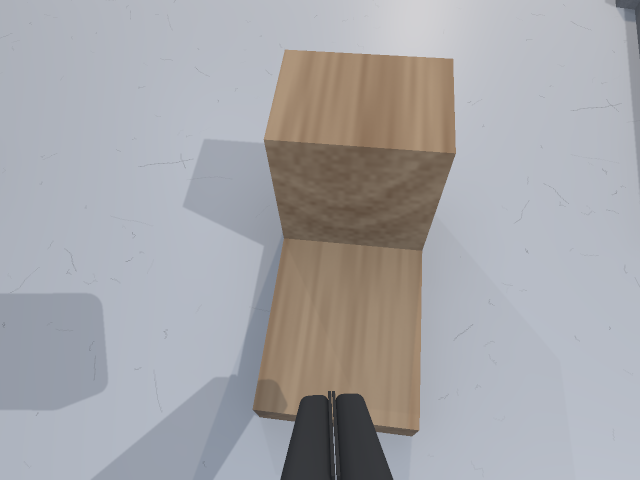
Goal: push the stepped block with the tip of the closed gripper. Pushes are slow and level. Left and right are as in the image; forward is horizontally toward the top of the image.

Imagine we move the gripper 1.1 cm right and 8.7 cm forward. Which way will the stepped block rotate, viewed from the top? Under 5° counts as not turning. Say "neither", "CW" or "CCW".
neither

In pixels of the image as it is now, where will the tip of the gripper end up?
[361, 135]

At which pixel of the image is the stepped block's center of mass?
[354, 215]

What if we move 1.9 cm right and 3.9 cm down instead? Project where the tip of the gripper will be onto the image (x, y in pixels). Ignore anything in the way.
[393, 429]

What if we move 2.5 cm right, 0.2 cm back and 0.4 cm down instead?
[432, 419]
